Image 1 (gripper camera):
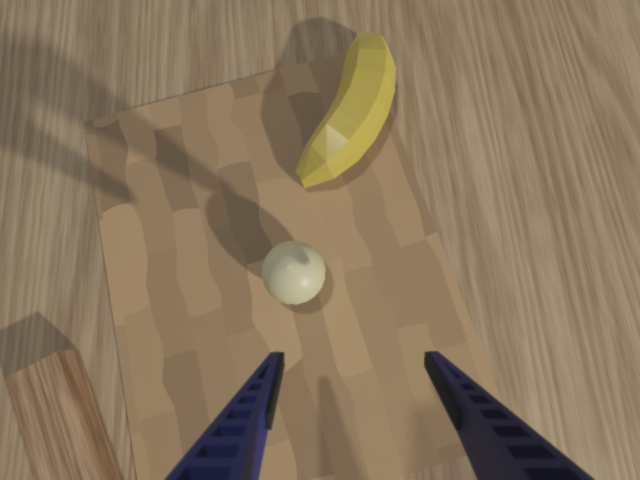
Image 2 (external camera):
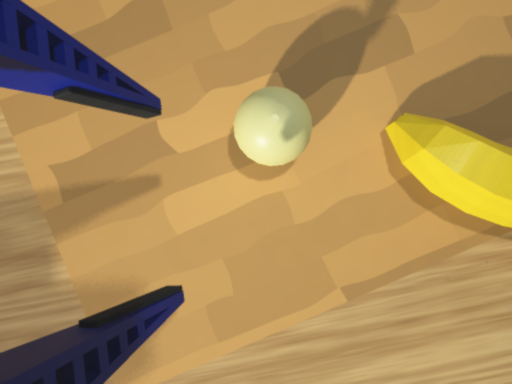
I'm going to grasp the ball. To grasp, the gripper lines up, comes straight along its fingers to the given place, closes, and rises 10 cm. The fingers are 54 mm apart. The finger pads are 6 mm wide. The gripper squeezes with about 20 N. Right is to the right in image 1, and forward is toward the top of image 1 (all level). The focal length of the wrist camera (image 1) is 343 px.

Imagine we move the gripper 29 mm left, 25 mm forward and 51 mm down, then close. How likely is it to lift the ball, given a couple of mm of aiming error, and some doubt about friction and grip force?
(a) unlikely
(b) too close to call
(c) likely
a
